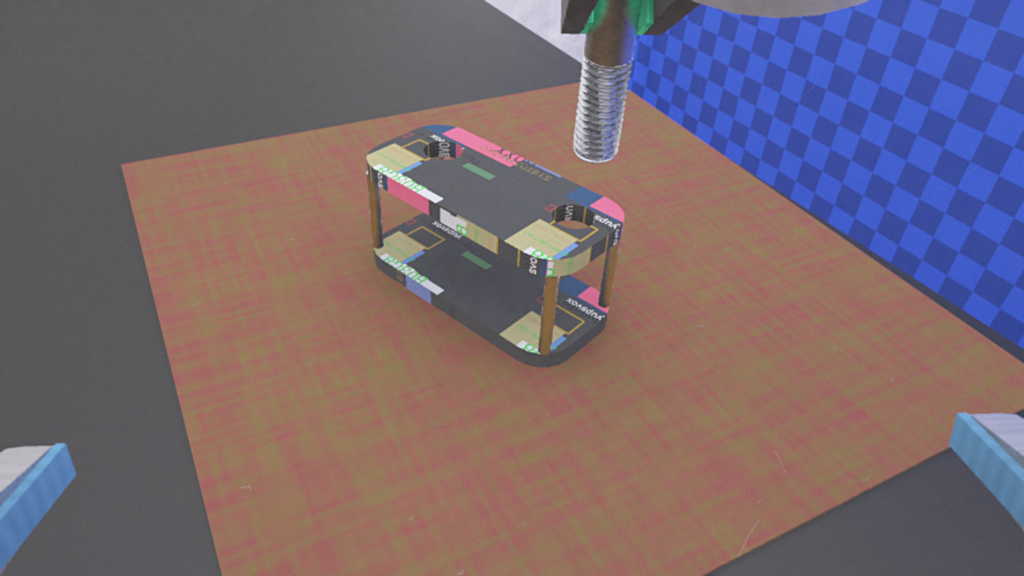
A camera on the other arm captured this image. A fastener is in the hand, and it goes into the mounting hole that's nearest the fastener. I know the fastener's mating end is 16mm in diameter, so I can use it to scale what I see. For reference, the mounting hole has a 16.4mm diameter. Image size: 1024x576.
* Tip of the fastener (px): x=594, y=150
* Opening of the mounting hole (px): x=573, y=216
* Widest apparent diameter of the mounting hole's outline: 44 px
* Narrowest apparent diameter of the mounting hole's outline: 24 px
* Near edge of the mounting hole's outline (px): x=572, y=228
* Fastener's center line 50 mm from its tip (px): x=613, y=18
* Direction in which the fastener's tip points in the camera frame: [-0.03, 0.66, 0.75]
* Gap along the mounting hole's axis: 27 mm
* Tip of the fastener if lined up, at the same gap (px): x=581, y=152
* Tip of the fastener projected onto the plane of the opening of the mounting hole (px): x=586, y=214
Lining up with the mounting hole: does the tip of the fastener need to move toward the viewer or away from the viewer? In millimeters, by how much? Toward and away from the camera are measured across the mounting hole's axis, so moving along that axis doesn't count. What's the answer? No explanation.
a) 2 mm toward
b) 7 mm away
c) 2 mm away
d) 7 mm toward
a
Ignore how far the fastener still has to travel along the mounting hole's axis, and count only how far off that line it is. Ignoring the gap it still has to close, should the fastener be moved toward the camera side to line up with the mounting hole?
Yes
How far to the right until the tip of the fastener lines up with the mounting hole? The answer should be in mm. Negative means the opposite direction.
-5
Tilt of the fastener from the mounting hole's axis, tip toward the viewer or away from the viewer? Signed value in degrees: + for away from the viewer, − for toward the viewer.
10
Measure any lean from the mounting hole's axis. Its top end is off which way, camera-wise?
Toward the camera.
